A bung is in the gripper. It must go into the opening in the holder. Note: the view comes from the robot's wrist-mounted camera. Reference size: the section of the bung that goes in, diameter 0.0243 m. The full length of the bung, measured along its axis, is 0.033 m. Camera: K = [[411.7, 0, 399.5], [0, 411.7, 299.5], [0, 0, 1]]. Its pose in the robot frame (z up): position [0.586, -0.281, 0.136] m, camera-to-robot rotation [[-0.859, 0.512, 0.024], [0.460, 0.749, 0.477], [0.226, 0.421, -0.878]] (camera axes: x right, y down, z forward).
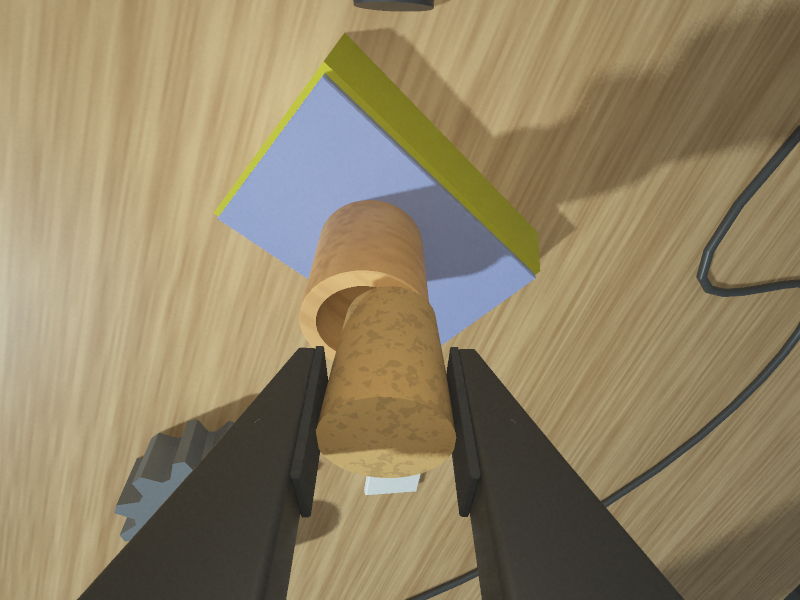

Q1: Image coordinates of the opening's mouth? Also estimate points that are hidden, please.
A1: [365, 325]

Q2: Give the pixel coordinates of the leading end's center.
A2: [391, 322]

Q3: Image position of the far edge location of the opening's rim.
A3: [365, 359]

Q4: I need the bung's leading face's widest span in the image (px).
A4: 90 px

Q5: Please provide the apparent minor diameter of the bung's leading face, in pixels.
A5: 67 px

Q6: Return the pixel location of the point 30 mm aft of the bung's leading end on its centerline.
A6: [386, 427]

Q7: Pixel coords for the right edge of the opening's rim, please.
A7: [414, 327]

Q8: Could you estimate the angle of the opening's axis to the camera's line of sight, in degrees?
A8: 42.5 degrees

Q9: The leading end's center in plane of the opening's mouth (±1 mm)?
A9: yes

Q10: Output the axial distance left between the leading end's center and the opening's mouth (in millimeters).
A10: 0.5 mm

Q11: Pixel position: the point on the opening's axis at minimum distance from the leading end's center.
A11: [365, 326]

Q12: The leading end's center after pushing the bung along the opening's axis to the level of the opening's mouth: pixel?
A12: [391, 321]

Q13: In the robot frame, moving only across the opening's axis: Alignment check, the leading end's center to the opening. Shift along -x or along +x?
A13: +x

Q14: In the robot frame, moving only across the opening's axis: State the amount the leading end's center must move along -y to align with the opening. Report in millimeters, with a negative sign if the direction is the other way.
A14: +1.7

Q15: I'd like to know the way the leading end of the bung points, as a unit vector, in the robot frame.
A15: [-0.31, -0.08, -0.95]

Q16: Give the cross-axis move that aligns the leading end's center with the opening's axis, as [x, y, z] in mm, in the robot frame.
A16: [6.1, -1.7, -1.6]

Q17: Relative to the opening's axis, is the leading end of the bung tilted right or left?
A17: right

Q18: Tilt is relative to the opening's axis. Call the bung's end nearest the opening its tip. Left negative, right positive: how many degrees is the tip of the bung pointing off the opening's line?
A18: 1.7°

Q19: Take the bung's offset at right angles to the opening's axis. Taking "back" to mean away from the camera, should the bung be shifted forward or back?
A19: back

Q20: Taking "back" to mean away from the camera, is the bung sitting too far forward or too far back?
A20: too far forward
